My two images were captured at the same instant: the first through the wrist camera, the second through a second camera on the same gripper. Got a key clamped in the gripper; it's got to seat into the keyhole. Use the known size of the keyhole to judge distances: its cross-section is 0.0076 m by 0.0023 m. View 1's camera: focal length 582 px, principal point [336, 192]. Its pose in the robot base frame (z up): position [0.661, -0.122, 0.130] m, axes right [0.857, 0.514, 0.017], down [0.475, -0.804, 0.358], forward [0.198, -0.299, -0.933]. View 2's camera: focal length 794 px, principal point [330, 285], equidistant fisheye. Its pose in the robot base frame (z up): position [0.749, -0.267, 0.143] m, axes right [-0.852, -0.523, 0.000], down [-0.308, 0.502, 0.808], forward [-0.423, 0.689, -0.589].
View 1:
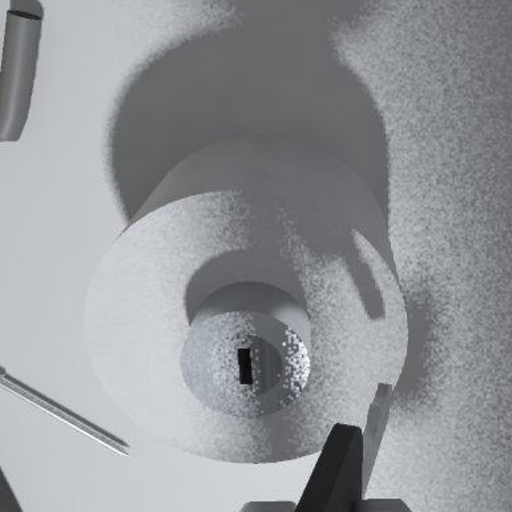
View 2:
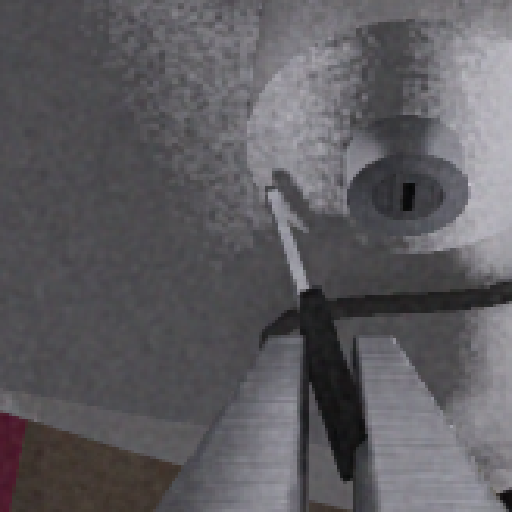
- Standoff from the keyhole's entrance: 0.2 cm
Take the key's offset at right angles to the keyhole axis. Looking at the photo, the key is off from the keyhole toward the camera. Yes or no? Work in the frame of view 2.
Yes
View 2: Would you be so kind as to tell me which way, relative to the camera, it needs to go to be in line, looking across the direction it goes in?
Away from the camera
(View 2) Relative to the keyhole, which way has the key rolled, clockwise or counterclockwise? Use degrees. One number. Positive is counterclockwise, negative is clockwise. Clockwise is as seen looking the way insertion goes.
0
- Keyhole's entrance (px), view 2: [408, 197]
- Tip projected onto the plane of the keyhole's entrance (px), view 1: [385, 382]
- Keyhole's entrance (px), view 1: [245, 366]
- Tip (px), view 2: [269, 189]
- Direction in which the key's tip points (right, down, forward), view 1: [0.27, -0.23, 0.94]
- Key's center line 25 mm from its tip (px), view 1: [352, 490]
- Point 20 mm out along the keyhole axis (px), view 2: [415, 286]
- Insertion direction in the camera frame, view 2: [0.00, -0.81, 0.59]
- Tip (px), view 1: [386, 389]
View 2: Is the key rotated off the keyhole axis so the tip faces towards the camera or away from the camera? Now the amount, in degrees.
Towards, 8 degrees
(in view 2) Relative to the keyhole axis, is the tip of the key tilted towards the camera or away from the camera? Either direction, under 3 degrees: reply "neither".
Towards
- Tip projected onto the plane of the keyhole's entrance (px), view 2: [269, 181]
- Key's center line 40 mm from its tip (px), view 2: [333, 396]
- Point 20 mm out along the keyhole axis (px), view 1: [226, 455]
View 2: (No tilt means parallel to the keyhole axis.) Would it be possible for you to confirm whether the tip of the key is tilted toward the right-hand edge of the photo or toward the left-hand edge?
It is tilted toward the left-hand edge.
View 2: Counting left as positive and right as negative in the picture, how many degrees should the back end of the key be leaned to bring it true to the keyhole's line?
16°
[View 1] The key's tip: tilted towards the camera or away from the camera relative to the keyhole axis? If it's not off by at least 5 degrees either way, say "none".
Away
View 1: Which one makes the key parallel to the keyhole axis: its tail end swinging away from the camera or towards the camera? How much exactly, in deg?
Away, 7 degrees
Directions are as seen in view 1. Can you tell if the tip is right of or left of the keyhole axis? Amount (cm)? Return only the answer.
Right, 2.5 cm
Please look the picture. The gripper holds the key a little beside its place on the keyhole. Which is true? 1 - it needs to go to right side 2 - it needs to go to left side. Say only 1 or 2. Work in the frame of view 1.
2
